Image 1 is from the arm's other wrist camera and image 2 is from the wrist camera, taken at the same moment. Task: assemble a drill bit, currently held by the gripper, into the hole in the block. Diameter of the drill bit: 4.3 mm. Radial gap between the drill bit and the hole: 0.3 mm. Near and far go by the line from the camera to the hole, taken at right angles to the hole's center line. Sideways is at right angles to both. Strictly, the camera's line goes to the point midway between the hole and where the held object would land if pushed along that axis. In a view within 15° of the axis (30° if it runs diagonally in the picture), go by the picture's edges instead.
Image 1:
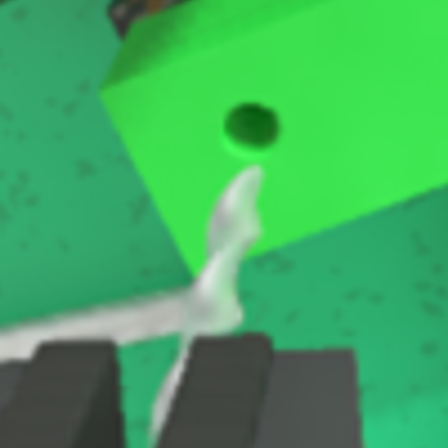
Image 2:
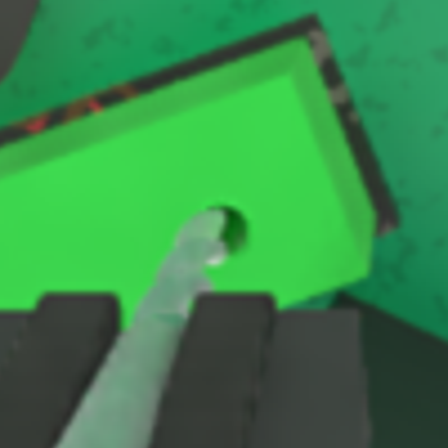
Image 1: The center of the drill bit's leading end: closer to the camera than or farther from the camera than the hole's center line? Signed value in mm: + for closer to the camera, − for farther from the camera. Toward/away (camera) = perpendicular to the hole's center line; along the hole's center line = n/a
-2.0

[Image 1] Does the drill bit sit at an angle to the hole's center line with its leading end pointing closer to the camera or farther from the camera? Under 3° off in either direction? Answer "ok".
closer

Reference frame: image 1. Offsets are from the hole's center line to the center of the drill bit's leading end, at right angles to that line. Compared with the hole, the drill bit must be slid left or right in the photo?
Left

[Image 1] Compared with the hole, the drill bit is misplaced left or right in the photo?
Right
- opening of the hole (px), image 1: [251, 130]
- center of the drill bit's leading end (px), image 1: [247, 185]
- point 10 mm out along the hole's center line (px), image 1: [237, 182]
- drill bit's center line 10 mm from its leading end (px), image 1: [228, 256]
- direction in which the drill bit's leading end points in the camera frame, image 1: [0.03, -0.42, 0.91]
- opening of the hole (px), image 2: [221, 231]
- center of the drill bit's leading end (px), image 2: [208, 232]
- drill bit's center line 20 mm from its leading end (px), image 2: [179, 292]
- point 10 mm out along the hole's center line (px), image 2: [204, 270]
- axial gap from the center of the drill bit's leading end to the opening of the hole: 6.4 mm
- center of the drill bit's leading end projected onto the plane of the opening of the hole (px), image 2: [218, 208]
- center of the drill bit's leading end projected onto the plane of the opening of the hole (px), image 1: [255, 152]
